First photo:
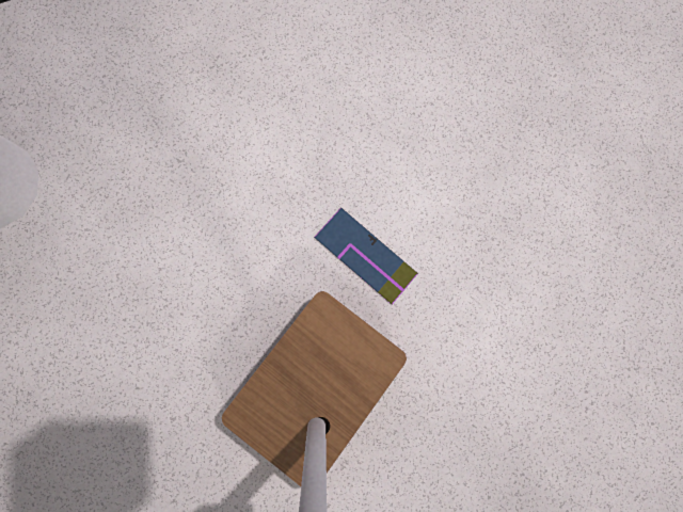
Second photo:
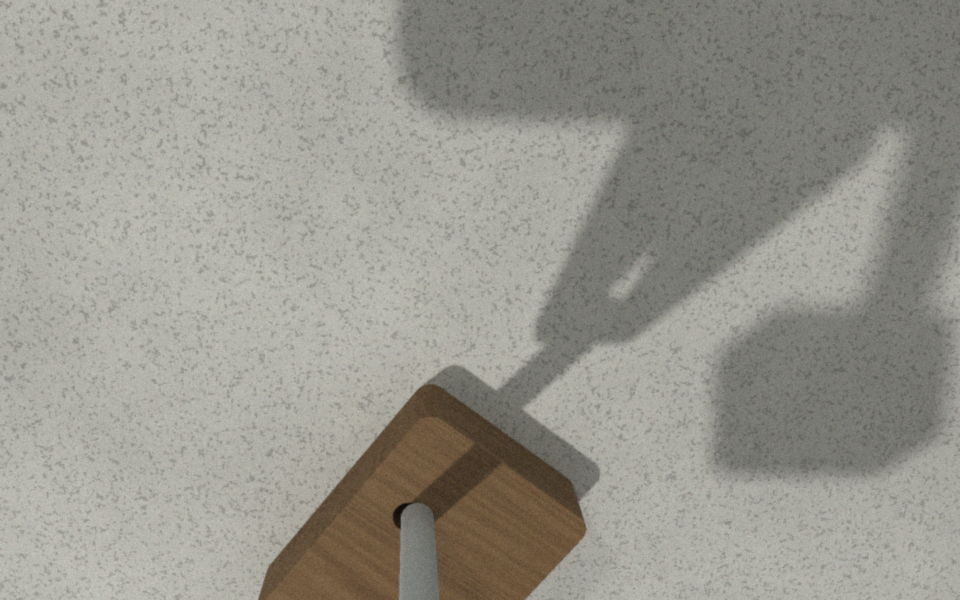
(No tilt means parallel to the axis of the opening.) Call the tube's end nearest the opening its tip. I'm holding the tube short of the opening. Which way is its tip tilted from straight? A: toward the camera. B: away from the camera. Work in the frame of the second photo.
B
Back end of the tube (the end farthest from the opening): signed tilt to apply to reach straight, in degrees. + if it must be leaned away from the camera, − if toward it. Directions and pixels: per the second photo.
6°
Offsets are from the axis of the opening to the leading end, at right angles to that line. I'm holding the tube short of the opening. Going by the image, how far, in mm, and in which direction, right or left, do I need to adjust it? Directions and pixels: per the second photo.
2.2 mm, left
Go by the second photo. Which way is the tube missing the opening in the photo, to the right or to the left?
It's missing it to the right.
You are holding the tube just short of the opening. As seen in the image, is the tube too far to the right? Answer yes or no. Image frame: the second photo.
Yes
